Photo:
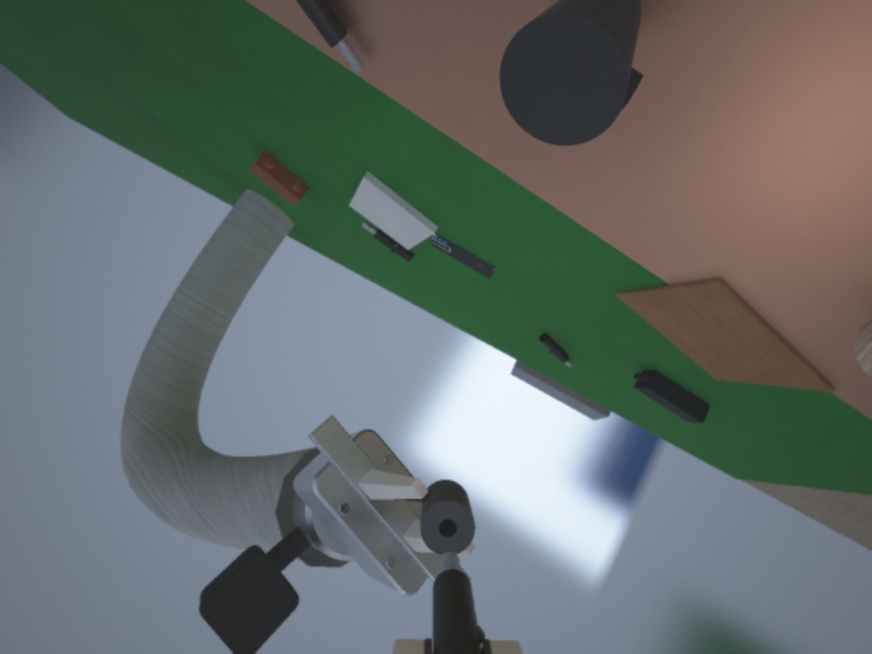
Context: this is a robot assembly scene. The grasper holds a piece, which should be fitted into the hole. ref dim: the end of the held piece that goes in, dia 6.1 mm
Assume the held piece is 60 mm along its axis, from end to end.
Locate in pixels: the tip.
(450, 561)
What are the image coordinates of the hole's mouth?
(447, 528)
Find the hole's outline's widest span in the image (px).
18
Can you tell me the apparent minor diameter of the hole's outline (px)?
18
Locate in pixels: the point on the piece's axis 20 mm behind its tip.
(453, 600)
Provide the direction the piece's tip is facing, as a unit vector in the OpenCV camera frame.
[-0.01, 0.06, 1.00]
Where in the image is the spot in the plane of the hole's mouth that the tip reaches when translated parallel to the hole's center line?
(448, 539)
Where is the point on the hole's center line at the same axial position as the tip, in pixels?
(449, 548)
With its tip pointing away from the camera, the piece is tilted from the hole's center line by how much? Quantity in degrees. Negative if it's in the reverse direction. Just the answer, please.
1
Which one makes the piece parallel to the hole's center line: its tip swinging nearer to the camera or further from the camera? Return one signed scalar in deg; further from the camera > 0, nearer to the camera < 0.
-1
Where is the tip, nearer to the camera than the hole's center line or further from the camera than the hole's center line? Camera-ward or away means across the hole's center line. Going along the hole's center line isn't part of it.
Further
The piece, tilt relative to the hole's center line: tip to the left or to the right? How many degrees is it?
0°
